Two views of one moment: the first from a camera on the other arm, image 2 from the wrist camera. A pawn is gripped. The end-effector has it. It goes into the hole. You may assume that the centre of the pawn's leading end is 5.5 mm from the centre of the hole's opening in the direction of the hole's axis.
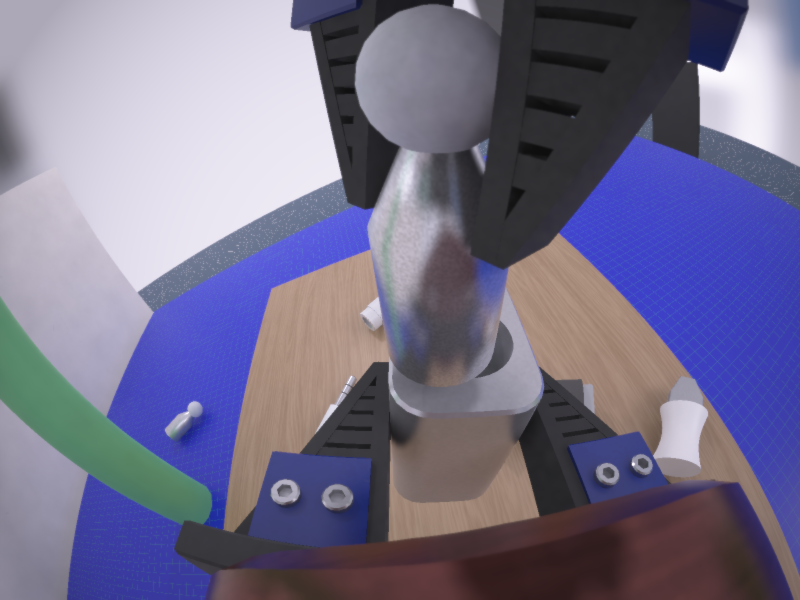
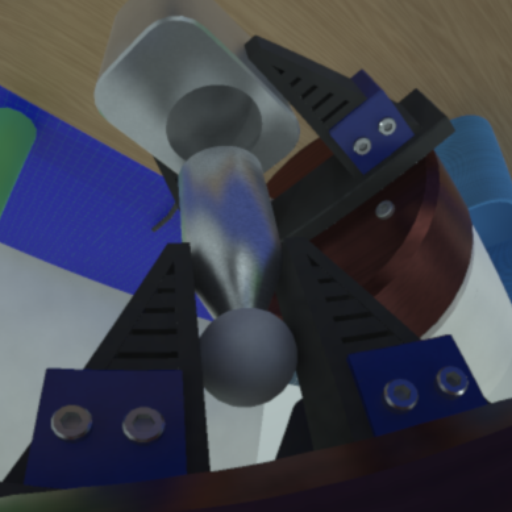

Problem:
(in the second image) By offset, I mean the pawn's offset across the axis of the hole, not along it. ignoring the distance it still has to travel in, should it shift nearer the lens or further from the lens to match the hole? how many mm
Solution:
nearer the lens, 8.9 mm

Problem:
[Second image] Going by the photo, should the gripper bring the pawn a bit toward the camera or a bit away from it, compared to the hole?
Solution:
A bit toward the camera, 8.9 mm.
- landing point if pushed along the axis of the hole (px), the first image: (438, 364)
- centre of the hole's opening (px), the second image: (214, 128)
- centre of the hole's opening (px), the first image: (462, 337)
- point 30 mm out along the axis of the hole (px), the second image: (234, 226)
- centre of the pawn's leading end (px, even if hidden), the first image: (440, 343)
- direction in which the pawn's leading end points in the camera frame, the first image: [0.08, 0.73, 0.68]

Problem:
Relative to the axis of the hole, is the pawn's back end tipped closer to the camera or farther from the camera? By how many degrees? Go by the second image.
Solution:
7 degrees farther

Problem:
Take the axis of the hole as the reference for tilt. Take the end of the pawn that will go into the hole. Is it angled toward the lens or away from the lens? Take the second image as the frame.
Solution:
Toward the lens
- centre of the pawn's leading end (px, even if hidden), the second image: (220, 176)
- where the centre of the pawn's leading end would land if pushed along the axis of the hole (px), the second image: (217, 161)
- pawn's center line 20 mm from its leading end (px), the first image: (441, 246)
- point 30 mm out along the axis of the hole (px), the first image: (483, 193)
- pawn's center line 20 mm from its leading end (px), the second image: (231, 251)

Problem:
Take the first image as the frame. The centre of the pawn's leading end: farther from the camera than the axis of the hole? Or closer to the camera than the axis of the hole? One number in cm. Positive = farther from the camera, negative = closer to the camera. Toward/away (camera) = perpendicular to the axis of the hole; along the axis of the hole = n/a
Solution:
-0.80
